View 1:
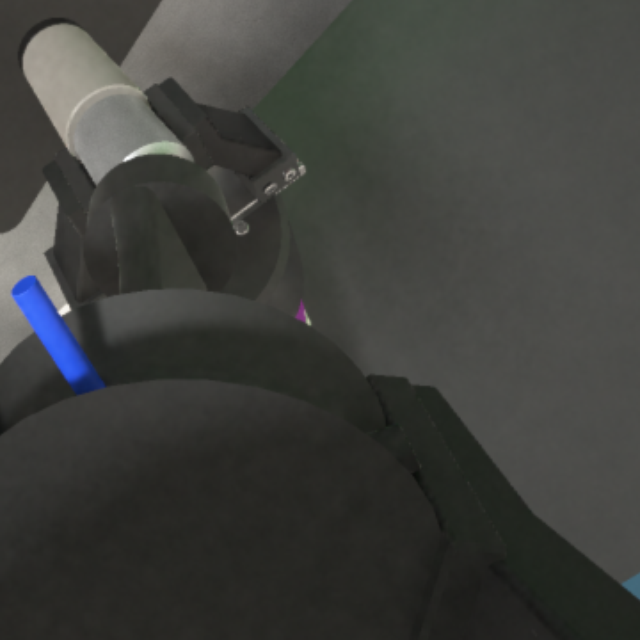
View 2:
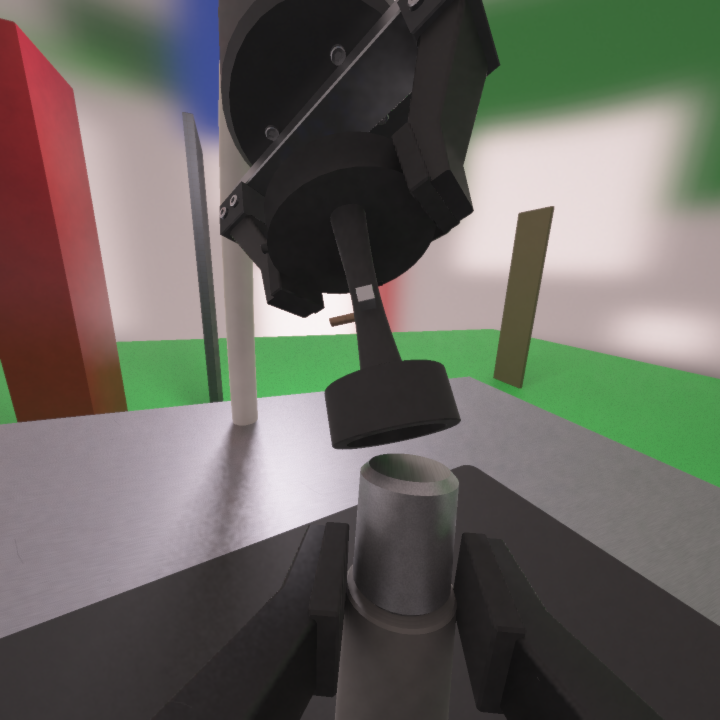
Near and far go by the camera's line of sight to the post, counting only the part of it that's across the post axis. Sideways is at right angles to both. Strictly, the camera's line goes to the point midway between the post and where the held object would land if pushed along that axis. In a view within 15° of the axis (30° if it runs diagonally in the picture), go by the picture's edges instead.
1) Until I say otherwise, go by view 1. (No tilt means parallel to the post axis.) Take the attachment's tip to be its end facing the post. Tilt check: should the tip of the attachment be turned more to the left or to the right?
left

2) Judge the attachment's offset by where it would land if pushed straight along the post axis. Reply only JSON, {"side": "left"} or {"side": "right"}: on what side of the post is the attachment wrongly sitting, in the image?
{"side": "left"}

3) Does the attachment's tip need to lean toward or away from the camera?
It needs to lean toward the camera.

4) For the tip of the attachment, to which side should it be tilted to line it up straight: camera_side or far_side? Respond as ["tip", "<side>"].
["tip", "camera_side"]

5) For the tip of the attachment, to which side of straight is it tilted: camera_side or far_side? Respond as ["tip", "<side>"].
["tip", "far_side"]
